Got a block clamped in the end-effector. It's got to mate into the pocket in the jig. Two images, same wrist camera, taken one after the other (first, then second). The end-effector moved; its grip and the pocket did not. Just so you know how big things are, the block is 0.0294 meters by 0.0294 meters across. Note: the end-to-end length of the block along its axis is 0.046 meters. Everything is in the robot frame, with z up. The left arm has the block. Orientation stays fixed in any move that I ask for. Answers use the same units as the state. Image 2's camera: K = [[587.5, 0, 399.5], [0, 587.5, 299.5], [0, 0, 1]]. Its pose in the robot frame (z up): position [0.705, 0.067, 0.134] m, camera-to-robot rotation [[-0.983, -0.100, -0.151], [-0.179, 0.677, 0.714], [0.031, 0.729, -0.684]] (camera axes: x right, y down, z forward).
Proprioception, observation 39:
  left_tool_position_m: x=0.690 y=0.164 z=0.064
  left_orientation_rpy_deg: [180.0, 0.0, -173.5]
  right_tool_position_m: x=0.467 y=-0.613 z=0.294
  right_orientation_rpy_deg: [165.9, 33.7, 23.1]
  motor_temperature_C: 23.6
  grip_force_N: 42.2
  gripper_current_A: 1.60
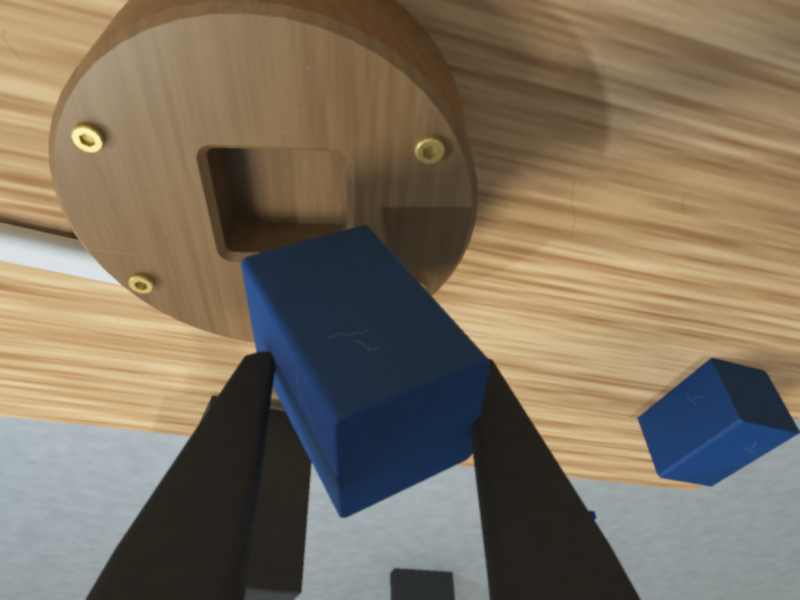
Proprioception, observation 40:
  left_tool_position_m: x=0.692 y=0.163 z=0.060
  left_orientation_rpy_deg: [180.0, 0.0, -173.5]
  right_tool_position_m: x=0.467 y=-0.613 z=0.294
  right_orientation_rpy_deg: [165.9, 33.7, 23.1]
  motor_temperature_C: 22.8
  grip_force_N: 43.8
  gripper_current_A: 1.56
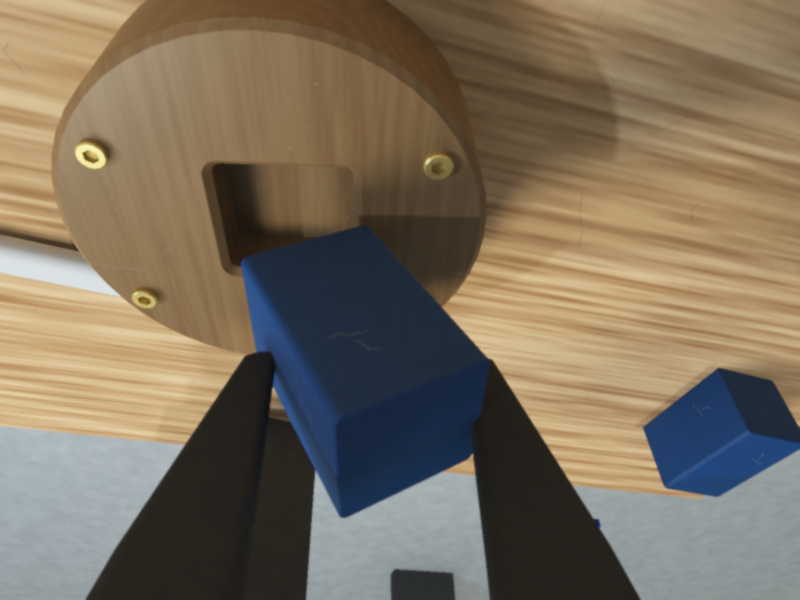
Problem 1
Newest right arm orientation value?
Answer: [165.9, 33.7, 23.1]

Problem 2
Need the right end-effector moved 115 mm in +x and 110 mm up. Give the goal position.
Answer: x=0.582 y=-0.613 z=0.404
